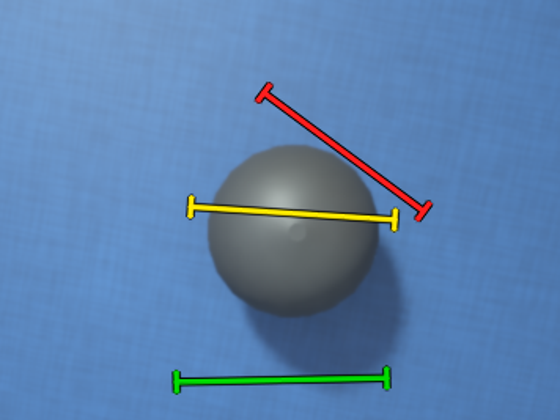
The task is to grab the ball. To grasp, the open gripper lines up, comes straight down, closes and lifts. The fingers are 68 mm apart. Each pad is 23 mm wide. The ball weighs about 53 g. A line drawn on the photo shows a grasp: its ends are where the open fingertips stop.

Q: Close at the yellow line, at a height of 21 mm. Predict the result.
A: It's held firmly, and lifts cleanly.
